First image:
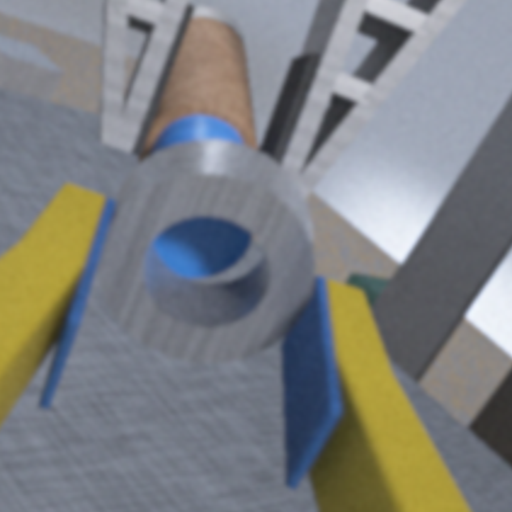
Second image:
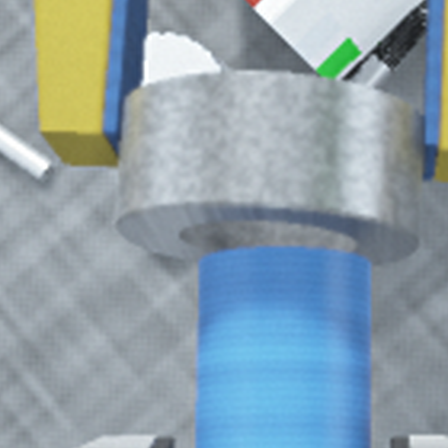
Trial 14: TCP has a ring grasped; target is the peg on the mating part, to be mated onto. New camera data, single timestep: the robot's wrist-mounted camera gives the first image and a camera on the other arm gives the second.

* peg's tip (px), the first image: (197, 229)
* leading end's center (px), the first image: (210, 232)
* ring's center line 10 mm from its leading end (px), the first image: (206, 273)
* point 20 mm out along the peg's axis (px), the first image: (195, 318)
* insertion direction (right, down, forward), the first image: [-0.05, -0.54, 0.84]
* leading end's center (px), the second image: (268, 241)
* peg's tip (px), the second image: (285, 263)
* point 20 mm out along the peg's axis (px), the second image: (287, 25)
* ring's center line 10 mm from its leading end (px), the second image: (275, 120)
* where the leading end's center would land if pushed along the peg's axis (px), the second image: (267, 261)
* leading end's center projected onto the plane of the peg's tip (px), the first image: (210, 225)

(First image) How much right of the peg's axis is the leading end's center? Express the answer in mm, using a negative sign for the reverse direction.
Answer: 1.6

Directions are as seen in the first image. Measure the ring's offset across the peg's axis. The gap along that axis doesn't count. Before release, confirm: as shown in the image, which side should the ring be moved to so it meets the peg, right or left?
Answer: Left

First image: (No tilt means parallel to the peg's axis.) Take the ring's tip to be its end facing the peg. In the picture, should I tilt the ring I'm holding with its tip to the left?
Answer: Yes

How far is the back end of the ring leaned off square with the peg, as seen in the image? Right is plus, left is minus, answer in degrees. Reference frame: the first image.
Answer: -3°

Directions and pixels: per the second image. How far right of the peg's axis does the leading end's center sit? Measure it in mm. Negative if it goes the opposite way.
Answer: -1.4

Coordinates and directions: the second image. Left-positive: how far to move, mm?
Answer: -1.4 mm
